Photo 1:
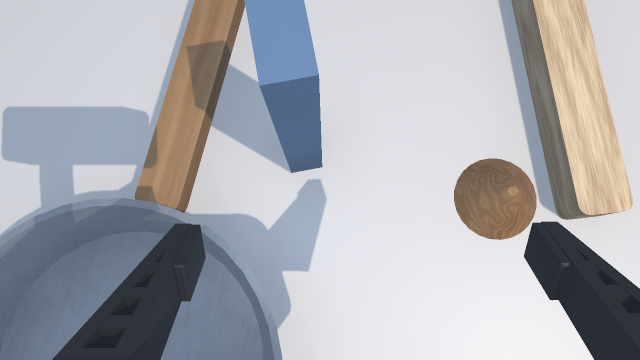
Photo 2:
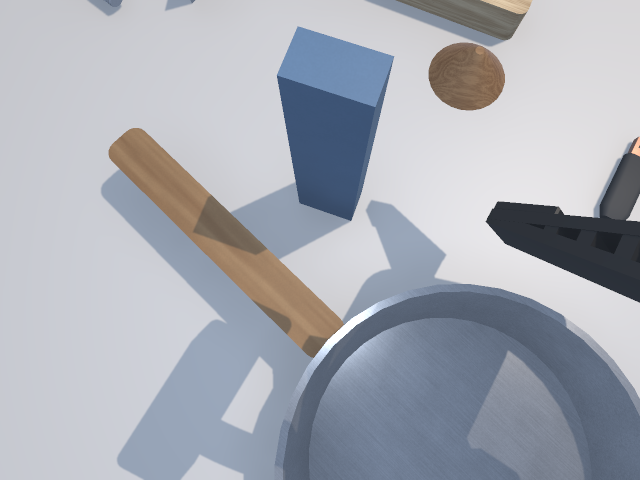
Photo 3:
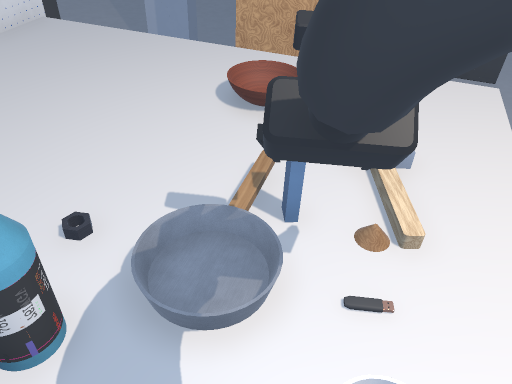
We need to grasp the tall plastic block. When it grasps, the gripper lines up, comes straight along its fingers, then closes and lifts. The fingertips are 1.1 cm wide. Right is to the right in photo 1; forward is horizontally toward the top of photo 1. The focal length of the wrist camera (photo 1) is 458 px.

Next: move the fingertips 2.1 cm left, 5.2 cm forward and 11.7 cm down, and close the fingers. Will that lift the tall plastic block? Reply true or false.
true

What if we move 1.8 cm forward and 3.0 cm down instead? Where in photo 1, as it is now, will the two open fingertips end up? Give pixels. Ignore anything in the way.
[230, 190] and [482, 188]
